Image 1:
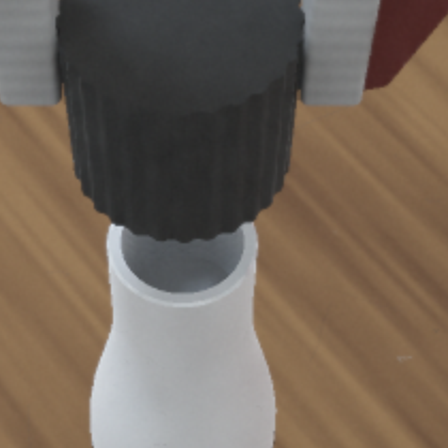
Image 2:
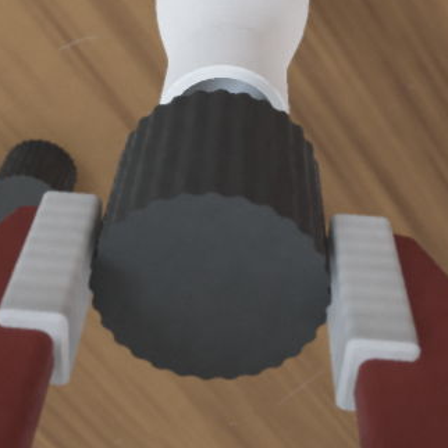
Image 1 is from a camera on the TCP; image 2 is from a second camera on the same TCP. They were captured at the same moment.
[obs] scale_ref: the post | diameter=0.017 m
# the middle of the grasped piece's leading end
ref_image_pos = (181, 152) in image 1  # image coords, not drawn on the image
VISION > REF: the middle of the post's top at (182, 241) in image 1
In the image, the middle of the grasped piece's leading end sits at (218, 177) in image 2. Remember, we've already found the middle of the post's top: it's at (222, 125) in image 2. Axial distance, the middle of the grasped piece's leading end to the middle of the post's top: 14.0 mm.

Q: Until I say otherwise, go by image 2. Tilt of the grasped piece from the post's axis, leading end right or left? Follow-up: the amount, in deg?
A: 0 degrees
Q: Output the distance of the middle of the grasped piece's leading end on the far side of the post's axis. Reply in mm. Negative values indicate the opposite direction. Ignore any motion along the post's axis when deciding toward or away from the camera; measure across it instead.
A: -1
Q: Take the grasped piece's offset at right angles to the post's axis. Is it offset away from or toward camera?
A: Toward
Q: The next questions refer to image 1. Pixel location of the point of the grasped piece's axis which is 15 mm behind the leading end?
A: (180, 51)
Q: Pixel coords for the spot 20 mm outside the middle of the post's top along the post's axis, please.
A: (182, 125)
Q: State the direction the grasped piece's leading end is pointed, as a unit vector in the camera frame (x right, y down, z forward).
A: [0.00, 0.48, 0.88]
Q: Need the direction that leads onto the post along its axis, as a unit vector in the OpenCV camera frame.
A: [0.00, 0.48, 0.88]
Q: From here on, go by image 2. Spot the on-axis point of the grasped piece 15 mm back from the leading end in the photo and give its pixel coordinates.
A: (211, 263)
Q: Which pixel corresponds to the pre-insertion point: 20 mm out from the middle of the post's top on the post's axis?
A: (215, 219)
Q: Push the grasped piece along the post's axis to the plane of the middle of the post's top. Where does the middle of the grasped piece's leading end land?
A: (223, 116)
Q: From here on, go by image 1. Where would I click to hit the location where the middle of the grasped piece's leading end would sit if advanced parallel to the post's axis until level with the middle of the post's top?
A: (181, 230)
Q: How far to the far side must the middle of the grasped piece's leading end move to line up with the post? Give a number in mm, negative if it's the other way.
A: -1
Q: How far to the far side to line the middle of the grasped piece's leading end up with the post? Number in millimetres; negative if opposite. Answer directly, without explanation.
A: -1
